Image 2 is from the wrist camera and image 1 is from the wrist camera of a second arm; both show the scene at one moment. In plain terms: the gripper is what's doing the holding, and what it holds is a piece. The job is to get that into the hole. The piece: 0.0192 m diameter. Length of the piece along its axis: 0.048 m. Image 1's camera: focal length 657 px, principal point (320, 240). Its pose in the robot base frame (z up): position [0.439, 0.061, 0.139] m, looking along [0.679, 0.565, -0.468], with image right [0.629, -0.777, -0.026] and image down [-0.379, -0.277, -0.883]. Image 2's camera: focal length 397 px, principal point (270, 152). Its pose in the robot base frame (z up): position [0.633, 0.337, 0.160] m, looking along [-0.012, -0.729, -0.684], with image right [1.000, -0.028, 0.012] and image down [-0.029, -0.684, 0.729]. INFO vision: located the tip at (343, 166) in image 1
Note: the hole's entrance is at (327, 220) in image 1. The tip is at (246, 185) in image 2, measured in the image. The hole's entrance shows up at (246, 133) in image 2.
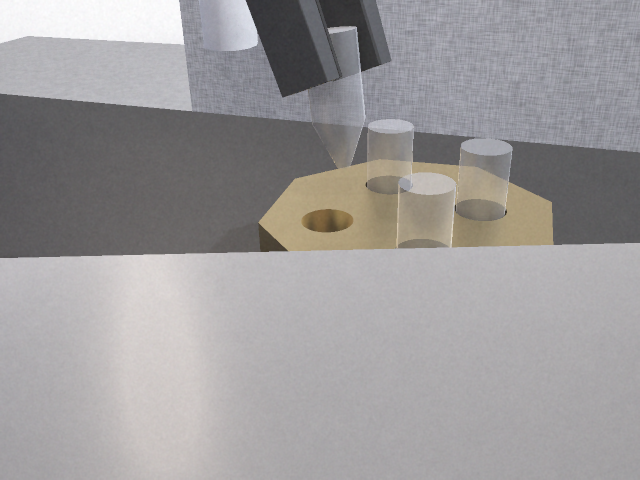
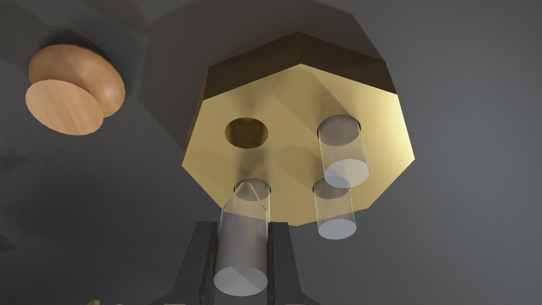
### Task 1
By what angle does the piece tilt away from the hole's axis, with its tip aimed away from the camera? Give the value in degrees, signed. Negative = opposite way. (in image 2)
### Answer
7

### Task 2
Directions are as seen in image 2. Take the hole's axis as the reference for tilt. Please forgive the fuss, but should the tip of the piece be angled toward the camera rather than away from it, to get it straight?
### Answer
Yes

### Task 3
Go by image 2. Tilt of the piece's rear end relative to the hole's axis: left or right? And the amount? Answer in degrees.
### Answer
left, 1°

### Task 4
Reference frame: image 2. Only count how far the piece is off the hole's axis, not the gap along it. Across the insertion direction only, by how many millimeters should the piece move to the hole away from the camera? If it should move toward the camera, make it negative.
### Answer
-9 mm
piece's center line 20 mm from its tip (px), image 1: (337, 113)
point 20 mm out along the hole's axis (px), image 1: (326, 172)
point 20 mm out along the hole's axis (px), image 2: (245, 165)
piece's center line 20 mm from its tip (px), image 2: (244, 220)
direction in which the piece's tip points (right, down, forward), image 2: [-0.01, -0.64, 0.77]
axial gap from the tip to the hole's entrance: 25 mm
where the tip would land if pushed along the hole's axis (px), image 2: (247, 146)
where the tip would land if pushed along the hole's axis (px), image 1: (344, 226)

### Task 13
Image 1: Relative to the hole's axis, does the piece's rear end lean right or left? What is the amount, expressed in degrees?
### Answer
left, 6°

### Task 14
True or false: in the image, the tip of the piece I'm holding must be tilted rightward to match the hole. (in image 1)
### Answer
False

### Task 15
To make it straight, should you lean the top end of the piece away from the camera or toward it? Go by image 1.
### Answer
toward
